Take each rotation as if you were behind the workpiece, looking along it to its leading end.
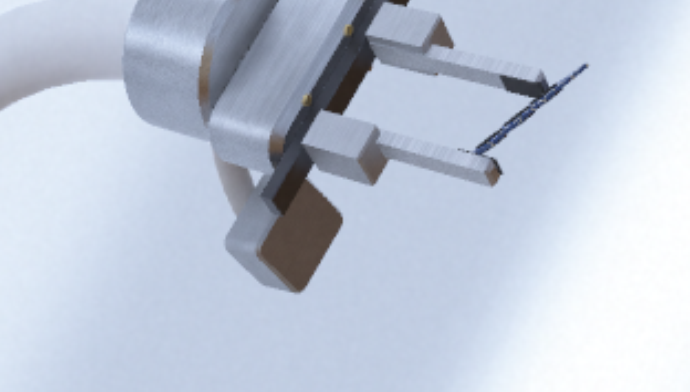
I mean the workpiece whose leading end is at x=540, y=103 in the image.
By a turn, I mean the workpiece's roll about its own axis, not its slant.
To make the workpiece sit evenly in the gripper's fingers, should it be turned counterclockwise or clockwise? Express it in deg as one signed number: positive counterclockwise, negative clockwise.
-20
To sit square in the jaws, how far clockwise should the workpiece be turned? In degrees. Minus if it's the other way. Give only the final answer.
20
